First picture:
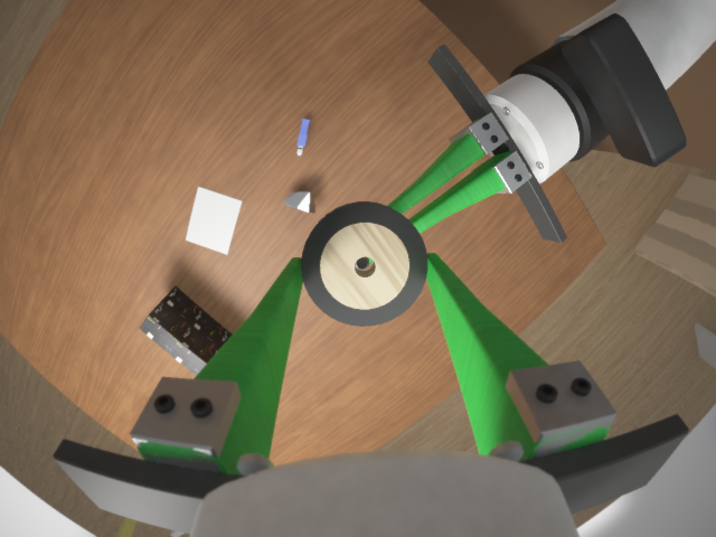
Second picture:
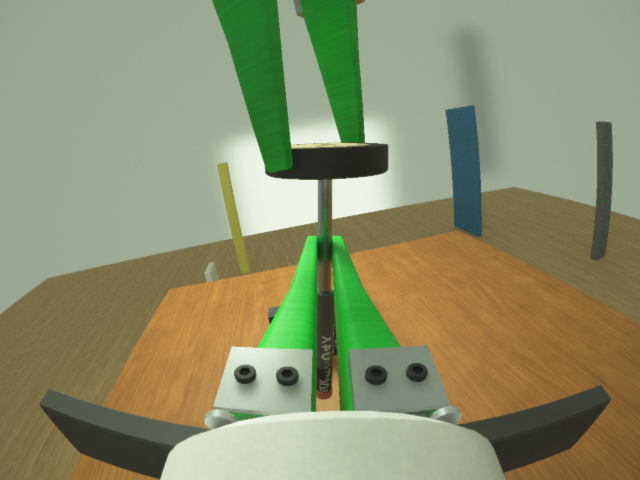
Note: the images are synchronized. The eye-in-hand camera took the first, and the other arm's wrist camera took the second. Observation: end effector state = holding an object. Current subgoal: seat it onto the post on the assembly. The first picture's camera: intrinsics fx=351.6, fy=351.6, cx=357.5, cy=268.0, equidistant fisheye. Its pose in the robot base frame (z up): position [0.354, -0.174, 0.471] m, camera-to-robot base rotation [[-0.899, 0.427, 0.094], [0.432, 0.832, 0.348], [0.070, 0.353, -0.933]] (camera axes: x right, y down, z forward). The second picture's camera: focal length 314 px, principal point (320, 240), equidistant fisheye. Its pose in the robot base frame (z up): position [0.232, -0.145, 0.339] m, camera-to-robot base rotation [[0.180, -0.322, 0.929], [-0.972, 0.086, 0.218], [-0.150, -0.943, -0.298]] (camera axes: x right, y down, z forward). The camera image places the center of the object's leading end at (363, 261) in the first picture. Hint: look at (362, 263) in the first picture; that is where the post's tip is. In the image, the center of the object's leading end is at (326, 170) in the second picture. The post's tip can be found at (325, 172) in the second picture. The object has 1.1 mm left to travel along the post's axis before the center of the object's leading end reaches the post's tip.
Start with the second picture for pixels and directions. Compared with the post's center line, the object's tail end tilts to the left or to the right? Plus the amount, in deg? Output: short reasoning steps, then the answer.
Leading end at (326, 170)
10 mm back along its center line: (325, 147)
If it were straight, that would be at (326, 147)
The difference has a component of 0.8 px to the left
At about 2.38 px/mm, that's 0.8 / 2.38 = 0.3 mm
Its tail end leans asin(0.3 / 10) = 2° that way, so its leading end points to the right
Answer: 2° left
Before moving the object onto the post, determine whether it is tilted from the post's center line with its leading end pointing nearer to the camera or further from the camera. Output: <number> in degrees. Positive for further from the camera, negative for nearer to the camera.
1
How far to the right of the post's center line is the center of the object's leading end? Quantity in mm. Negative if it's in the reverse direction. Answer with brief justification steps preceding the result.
Leading end at (326, 170), post at (325, 172)
Gap along the axis ≈ 1.1 mm
Pushed straight on, it lands at (326, 173)
Its miss has a component of 1.5 px to the right
Scale that way ≈ 2.33 px/mm
Offset = 1.5 / 2.33 = 0.6 mm
Answer: 0.6
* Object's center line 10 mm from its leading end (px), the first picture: (364, 266)
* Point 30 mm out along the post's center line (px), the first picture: (363, 281)
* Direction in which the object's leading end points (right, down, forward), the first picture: [-0.03, -0.24, 0.97]
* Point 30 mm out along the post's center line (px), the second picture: (325, 103)
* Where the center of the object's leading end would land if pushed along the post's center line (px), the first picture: (363, 260)
